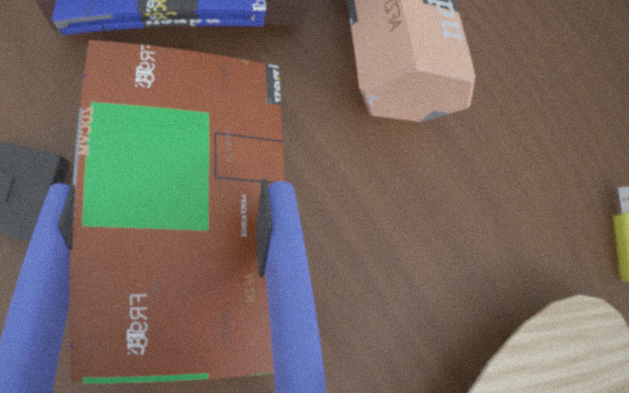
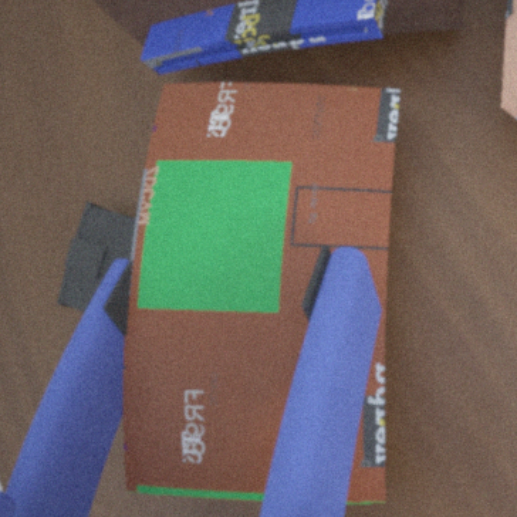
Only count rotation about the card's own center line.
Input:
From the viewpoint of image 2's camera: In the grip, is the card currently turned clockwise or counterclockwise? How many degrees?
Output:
clockwise, 17.3°
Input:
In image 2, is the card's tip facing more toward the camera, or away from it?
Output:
away
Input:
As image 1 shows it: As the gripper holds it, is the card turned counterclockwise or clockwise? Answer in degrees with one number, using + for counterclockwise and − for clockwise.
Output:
-17.3
